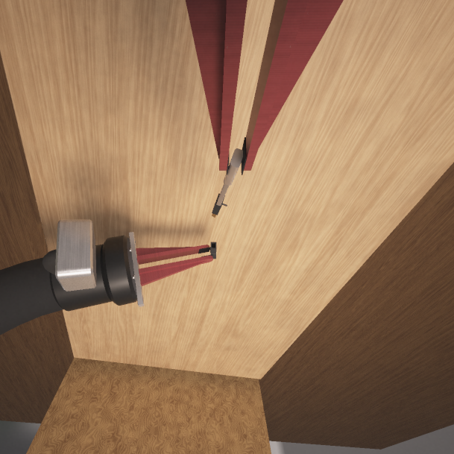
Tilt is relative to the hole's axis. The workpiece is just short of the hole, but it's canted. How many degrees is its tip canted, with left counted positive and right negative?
+8°
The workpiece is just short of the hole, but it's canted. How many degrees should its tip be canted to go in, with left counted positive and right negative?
-8°
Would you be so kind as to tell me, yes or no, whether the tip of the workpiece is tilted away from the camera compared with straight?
Yes
